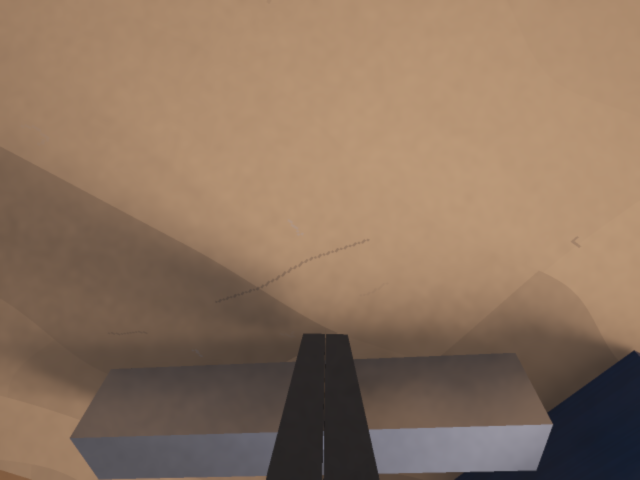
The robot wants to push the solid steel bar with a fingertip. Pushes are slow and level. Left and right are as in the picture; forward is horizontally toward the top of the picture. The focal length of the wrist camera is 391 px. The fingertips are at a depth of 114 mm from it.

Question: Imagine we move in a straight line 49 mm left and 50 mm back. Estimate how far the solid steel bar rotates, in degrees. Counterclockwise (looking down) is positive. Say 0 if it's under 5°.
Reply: 19

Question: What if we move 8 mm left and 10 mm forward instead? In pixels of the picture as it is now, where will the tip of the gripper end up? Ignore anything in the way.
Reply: (297, 321)

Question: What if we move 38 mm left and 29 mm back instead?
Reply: (210, 410)
